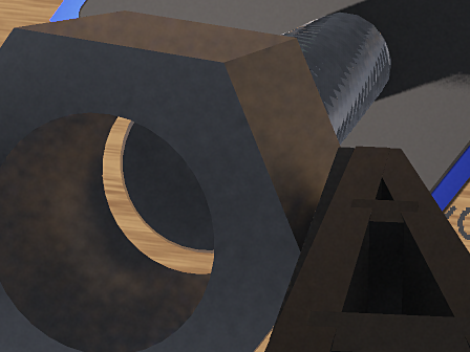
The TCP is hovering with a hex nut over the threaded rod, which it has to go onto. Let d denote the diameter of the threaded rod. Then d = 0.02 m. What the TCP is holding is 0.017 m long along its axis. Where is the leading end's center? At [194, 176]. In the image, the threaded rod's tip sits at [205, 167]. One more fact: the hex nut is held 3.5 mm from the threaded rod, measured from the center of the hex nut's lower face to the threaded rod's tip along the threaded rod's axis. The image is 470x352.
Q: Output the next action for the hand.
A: Swing the hex nut's tail end 6° right, pivoting on its leading end. Then slide it straight on.
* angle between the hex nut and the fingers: 13°
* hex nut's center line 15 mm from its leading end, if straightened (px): [128, 227]
